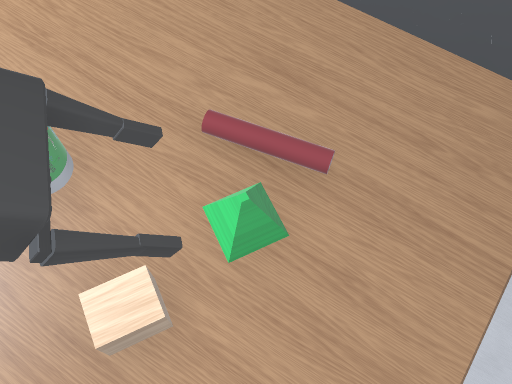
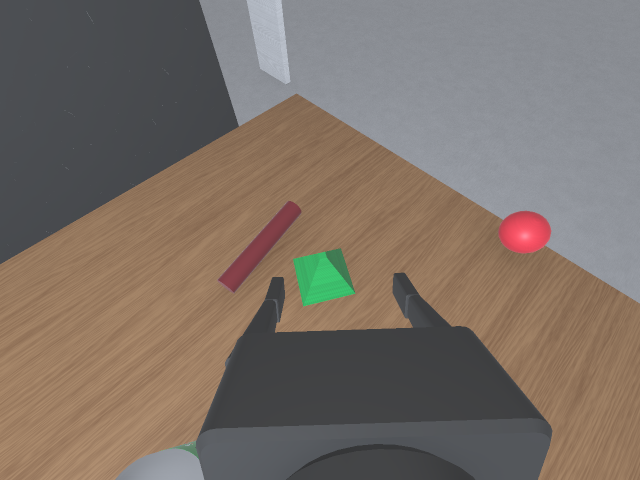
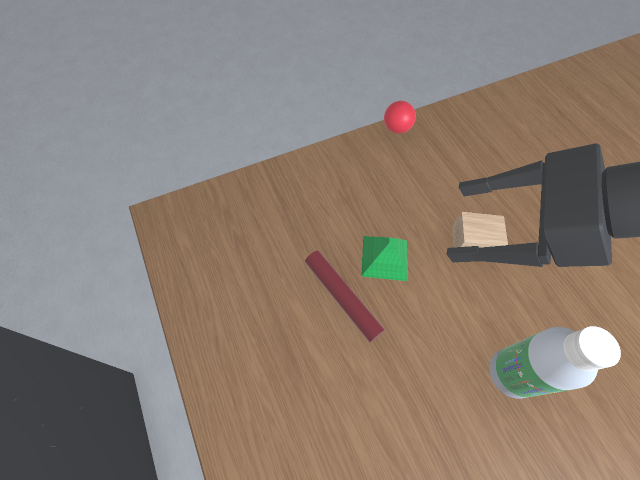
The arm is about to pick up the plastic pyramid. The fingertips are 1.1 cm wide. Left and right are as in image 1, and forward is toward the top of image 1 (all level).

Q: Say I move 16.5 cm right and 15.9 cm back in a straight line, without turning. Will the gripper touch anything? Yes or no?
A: No
